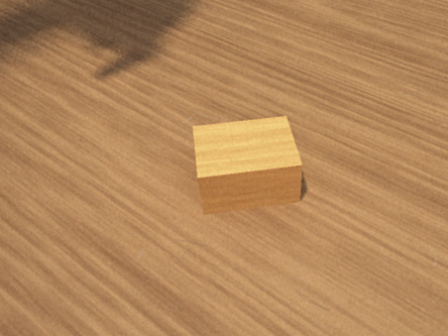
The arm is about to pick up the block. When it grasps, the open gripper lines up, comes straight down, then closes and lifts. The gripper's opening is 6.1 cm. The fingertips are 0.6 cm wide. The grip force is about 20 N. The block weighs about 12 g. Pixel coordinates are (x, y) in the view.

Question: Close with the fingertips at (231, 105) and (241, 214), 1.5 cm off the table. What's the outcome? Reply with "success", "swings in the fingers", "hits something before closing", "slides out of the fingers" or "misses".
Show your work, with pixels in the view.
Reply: Way in: clear.
The fingers overlap it by 0.4 cm from their tips.
Width at the pads: 2.8 cm
Once gripped, the pads press on it head-on.
Weight: about 12 g
Center of mass: (246, 163), 0.3 cm horizontally from the middle of where it's gripped
The pads can hold that.
Answer: success
